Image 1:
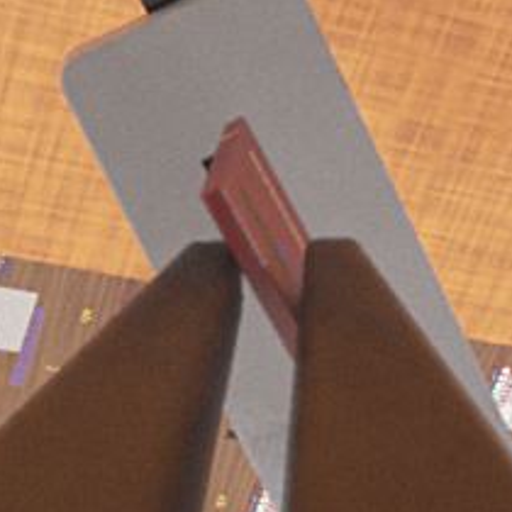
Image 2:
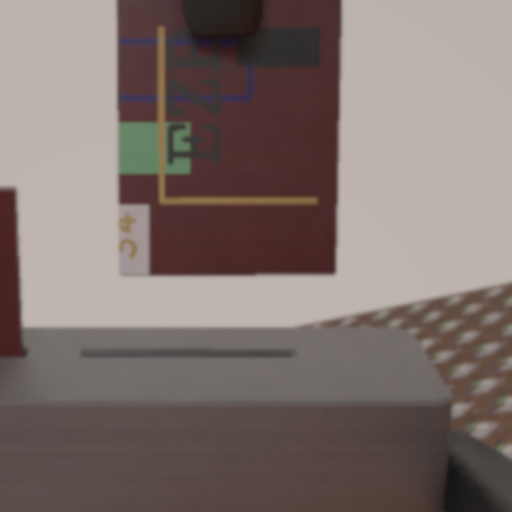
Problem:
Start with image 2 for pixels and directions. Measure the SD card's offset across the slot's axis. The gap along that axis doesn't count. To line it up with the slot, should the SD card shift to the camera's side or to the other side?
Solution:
the other side
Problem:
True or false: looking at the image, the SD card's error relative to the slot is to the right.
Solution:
True
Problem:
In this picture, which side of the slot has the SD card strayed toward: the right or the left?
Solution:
It has strayed toward the right.
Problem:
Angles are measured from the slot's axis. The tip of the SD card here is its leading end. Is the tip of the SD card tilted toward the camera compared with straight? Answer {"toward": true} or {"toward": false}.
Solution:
{"toward": true}
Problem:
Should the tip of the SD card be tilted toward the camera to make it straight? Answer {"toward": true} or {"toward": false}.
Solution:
{"toward": false}
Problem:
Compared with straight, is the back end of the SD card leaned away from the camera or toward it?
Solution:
Away from the camera
